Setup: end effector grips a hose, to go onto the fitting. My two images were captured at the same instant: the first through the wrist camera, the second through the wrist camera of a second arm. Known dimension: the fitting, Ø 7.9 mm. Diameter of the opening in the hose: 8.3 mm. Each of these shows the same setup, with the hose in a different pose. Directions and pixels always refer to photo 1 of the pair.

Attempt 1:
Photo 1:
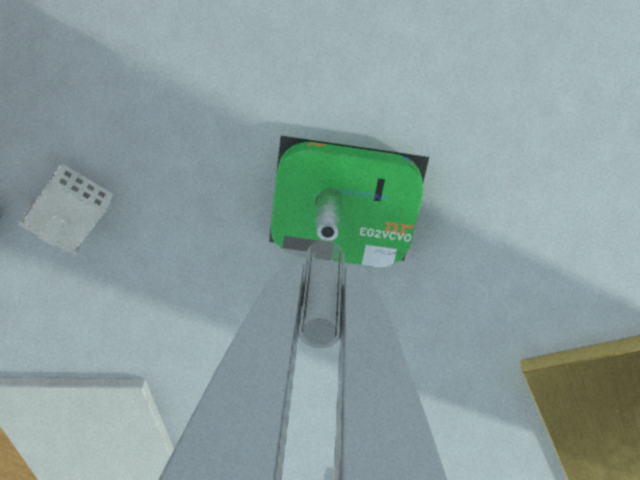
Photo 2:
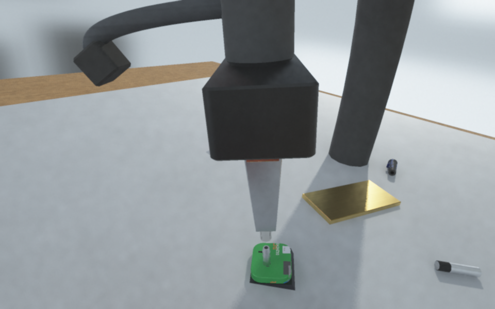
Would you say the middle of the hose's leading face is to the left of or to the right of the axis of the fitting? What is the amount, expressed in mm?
Left, 0.1 mm
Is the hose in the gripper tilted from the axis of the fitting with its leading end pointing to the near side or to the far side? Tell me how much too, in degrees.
0°
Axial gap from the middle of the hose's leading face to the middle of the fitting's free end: 12.1 mm

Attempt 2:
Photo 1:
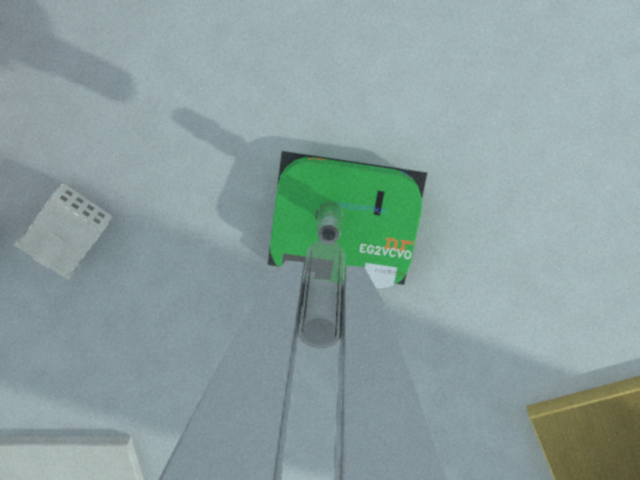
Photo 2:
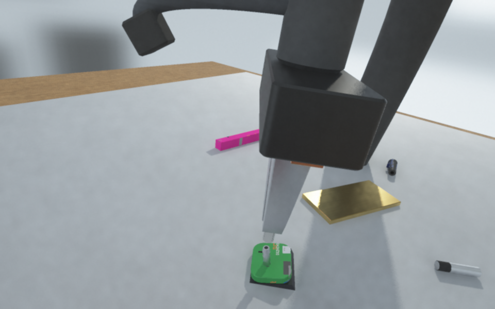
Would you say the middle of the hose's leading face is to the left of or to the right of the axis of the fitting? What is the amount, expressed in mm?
Left, 0.4 mm
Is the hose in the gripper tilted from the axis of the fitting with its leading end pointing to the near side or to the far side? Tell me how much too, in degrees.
Near side, 12°
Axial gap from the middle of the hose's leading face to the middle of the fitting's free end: 10.8 mm

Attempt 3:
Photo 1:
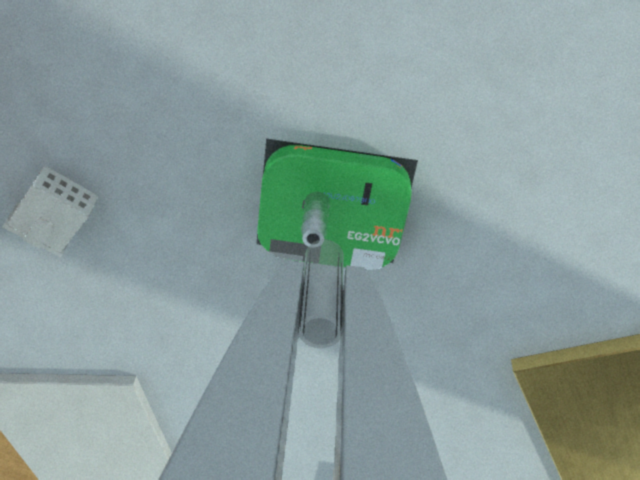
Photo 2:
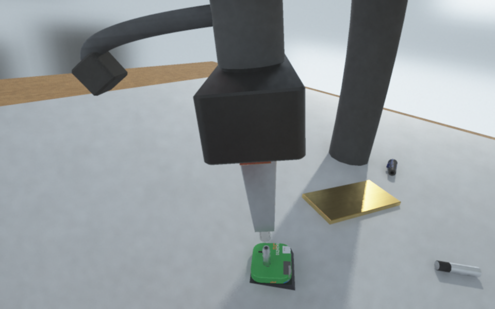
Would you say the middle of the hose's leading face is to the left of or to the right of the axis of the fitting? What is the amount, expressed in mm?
Right, 3.6 mm
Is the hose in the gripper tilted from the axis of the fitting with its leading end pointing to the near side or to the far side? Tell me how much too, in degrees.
Far side, 2°
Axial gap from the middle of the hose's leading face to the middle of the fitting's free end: 8.4 mm
